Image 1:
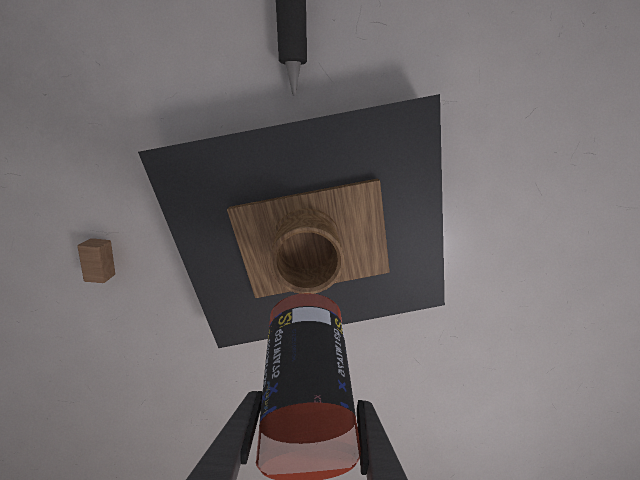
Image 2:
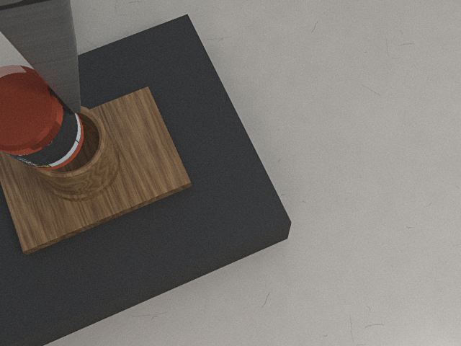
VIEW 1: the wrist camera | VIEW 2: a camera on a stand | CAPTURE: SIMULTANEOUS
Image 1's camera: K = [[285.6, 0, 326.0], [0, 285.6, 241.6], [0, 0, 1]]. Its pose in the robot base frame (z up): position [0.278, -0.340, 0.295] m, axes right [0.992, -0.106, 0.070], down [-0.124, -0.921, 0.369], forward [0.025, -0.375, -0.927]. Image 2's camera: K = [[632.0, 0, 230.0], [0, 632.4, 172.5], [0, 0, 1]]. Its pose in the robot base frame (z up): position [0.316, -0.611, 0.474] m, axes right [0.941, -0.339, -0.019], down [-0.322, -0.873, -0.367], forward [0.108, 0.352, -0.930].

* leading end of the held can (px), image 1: [305, 314]
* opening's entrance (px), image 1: [307, 262]
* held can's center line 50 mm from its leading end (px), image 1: [308, 409]
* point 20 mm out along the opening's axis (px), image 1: [307, 277]
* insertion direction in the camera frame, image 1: [-0.07, -0.37, 0.93]
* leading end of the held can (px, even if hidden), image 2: [48, 135]
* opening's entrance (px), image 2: [65, 139]
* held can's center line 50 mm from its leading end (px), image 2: [23, 116]
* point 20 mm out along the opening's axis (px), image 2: [56, 125]
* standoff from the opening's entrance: 3.73 cm
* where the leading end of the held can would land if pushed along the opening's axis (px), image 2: [66, 161]
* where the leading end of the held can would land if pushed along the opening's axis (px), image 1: [305, 281]
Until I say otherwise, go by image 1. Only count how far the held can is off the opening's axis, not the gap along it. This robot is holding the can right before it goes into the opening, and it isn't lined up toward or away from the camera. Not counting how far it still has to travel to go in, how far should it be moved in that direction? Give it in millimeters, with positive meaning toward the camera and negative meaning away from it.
+14.5 mm
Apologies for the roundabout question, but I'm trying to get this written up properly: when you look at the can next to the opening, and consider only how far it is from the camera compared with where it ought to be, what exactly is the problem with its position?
It's too far from the camera
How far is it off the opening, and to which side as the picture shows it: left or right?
1.3 mm to the left
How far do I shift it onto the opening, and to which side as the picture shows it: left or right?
1.3 mm to the right
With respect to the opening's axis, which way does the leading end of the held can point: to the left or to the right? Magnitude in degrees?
left, 0.8°
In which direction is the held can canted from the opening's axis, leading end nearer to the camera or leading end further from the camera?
nearer
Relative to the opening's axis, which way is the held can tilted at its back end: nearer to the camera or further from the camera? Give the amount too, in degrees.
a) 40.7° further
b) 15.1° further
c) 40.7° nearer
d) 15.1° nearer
b
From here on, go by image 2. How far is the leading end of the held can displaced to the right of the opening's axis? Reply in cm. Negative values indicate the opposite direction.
0.20
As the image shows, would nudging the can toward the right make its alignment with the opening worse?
Yes
